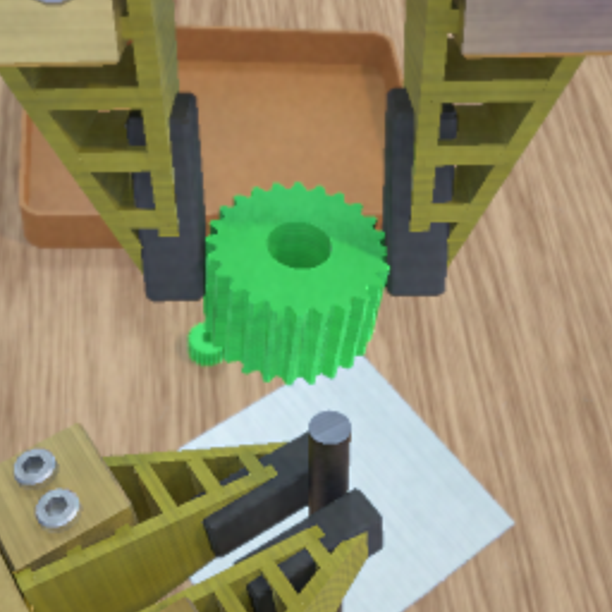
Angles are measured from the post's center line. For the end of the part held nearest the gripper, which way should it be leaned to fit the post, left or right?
left
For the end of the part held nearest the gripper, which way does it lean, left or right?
right
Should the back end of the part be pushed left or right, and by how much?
Left, 6.4°
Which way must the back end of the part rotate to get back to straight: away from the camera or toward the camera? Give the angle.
Away from the camera, 5.3°
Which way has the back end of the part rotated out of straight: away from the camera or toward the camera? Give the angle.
Toward the camera, 5.3°
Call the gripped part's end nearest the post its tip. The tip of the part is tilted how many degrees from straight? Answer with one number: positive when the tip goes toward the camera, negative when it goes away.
-5.3°
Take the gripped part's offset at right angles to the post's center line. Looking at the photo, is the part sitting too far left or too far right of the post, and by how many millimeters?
Too far left, 5.1 mm
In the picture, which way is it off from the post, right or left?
left
